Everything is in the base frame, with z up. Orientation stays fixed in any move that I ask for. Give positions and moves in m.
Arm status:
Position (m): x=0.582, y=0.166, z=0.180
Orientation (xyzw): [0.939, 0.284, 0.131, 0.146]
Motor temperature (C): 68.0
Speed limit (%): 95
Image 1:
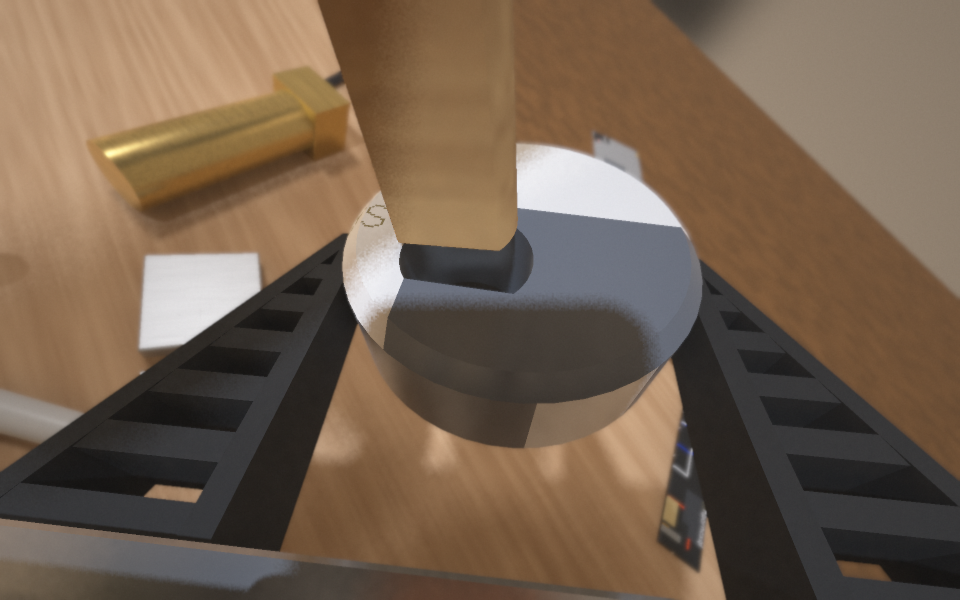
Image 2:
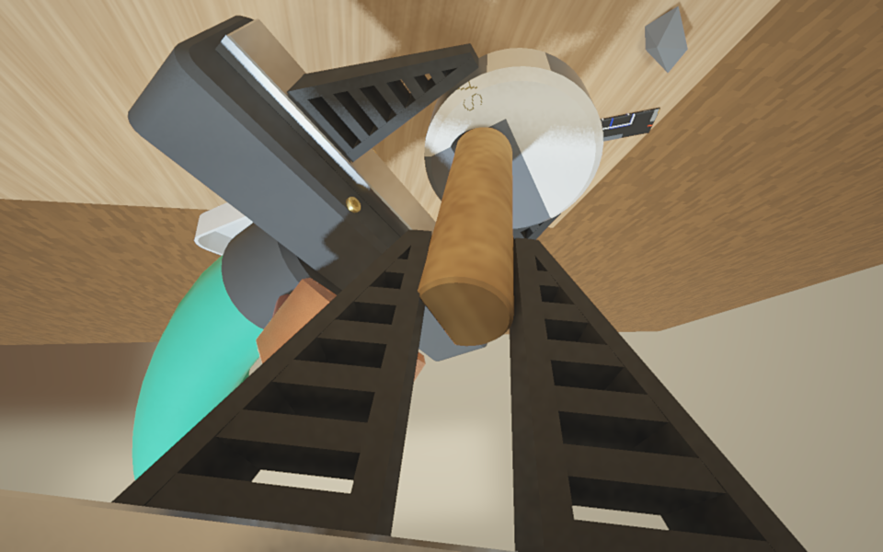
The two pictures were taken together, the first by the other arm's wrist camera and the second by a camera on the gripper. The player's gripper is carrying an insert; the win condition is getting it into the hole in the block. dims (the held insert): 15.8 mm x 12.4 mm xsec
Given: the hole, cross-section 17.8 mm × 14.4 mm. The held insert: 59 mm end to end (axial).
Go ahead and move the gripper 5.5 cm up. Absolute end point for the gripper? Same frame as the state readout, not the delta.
x=0.582, y=0.166, z=0.235
